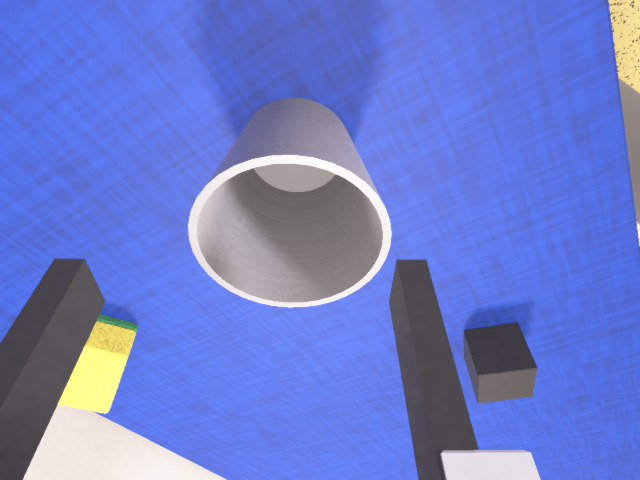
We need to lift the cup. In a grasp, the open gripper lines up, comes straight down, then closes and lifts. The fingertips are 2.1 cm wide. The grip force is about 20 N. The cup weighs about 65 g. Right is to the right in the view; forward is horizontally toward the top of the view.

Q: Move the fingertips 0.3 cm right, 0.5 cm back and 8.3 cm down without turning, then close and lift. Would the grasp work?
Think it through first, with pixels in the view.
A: Open fingertips: (168, 162) and (374, 163)
Their height above the table: 3.1 cm
Way in: a finger hits the cup at (387, 216).
Answer: No

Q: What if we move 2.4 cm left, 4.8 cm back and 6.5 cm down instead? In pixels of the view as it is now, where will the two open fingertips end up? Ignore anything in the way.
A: (127, 253) and (320, 253)

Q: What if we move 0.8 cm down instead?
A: (104, 263) and (389, 264)

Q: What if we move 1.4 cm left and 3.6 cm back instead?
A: (91, 343) and (347, 343)

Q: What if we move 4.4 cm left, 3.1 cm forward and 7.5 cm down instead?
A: (33, 100) and (274, 102)
